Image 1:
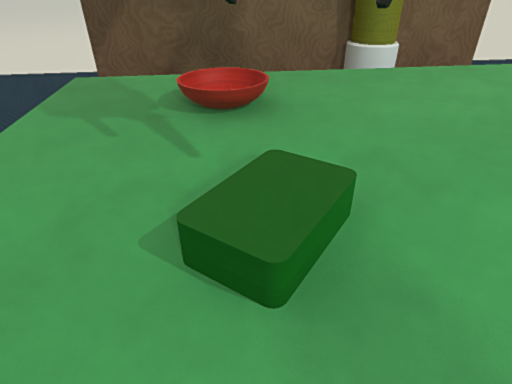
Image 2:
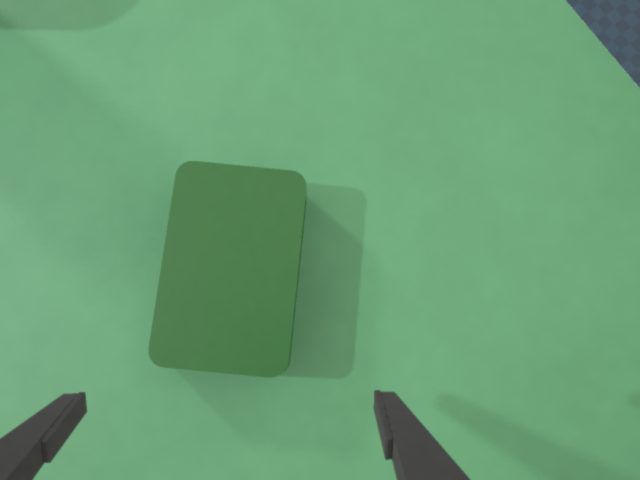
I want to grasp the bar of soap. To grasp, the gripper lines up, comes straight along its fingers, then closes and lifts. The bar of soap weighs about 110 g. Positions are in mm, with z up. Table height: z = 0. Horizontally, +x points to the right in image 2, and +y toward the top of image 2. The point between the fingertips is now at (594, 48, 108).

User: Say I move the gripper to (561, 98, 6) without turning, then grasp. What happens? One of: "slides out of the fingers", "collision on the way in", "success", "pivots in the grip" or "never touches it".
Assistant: collision on the way in
